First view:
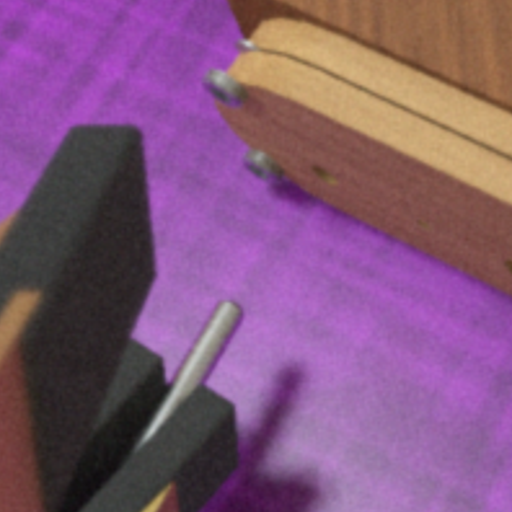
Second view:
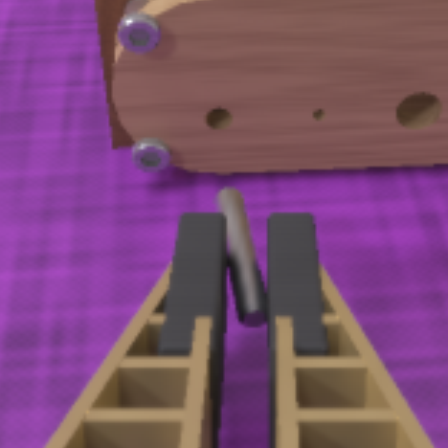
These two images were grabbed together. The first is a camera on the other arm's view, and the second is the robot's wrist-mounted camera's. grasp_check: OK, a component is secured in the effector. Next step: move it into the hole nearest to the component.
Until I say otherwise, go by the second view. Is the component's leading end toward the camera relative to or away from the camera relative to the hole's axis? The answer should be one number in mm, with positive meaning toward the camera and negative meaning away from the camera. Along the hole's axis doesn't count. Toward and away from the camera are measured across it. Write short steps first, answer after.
The second view: tip at [228, 197], hole at [218, 119]
The first view: tip at [233, 305], hole at [324, 175]
Let g be the gap along the axis, d the offset away from the second view's camera, and s the offset to the right in the second view
s ≈ 0.8 mm
In the second view it looks 11.5 mm out along the axis: 0.62 g + 0.79 d = 11.5
In the first view it looks 21.2 mm out along the axis: 0.96 g + 0.25 d - 0.11 s = 21.2
Solving: g = 23.1 mm, d = -3.6 mm
So: 3.6
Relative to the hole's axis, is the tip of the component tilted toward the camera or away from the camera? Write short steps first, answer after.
Tip at [228, 197]
20 mm back along its center line: [247, 286]
If it were straight, that would be at [233, 300]
The difference has a component of 12.0 px toward the camera
At about 5.17 px/mm, that's 12.0 / 5.17 = 2.3 mm
Its tail end leans asin(2.3 / 20) = 7° that way, so its tip points away from the camera
So: away
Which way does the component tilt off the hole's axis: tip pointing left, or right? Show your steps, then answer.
Tip at [228, 197]
20 mm back along its center line: [247, 286]
If it were straight, that would be at [233, 300]
The difference has a component of 14.8 px right
At about 7.65 px/mm, that's 14.8 / 7.65 = 1.9 mm
Its tail end leans asin(1.9 / 20) = 5° that way, so its tip points left
So: left
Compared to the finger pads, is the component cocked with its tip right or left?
left
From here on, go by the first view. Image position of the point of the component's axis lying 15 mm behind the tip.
[175, 402]
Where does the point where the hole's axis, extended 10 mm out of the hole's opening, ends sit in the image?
[286, 232]
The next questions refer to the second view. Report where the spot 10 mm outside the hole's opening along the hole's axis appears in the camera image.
[220, 157]
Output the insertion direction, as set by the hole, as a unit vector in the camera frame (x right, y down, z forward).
[-0.06, -0.62, 0.78]
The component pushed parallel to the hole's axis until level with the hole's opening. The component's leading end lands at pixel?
[223, 102]
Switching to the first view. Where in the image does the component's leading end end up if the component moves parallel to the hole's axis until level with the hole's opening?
[324, 167]
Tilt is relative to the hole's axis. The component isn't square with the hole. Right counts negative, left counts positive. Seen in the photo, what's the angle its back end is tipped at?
-2°
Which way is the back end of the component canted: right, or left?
It's canted right.
